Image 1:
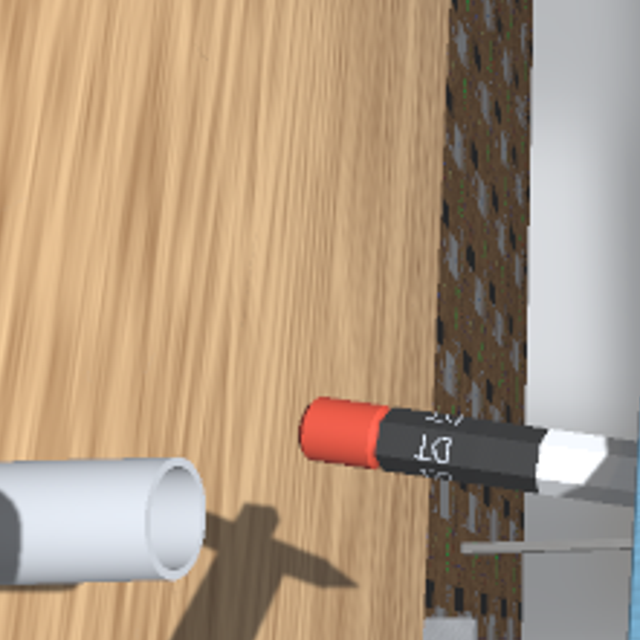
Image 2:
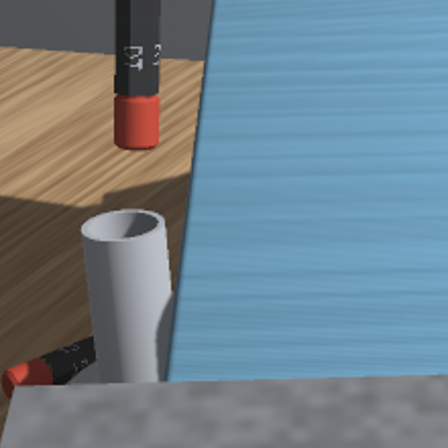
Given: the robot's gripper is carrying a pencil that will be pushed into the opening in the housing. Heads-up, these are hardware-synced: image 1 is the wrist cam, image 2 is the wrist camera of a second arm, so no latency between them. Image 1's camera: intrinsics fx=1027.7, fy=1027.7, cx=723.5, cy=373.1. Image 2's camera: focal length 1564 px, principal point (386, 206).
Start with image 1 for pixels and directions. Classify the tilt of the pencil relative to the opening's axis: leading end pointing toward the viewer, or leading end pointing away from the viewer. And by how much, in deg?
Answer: Away, 3°
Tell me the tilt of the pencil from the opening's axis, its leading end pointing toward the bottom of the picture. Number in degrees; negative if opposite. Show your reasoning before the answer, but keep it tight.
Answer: Leading end at (309, 427)
30 mm back along its center line: (526, 458)
If it were straight, that would be at (531, 421)
The difference has a component of 37.2 px toward the bottom of the picture
At about 7.38 px/mm, that's 37.2 / 7.38 = 5.0 mm
Its tail end leans asin(5.0 / 30) = 10° that way, so its leading end points toward the top of the picture
So: -10
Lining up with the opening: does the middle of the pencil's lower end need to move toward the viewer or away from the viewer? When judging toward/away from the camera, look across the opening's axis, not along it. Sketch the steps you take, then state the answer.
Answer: Image 1: leading end at (309, 427), opening at (177, 518)
Image 2: leading end at (136, 147), opening at (122, 225)
Let g be the gap along the axis, d the offset away from image 1's camera, and s the offset downward in image 1
s ≈ -12.1 mm
In image 1 it looks 15.5 mm out along the axis: 0.9 g + 0.44 d + 0.02 s = 15.5
In image 2 it looks 4.2 mm across the axis (right is positive): -0.93 d + 0.36 s = 4.2
Solving: g = 22.0 mm, d = -9.2 mm
So: Away
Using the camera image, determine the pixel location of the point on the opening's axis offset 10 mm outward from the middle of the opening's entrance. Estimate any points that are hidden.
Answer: (248, 516)
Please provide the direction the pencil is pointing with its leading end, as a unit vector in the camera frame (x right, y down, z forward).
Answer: [-0.99, -0.14, 0.04]
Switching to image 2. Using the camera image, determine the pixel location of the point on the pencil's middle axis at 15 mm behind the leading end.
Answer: (137, 72)
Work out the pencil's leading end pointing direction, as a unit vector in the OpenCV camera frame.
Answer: [-0.05, 0.97, 0.22]
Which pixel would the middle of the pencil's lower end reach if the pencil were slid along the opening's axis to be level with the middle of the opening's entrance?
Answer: (146, 249)
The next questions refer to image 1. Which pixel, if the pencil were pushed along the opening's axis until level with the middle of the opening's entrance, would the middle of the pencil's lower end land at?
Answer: (145, 431)
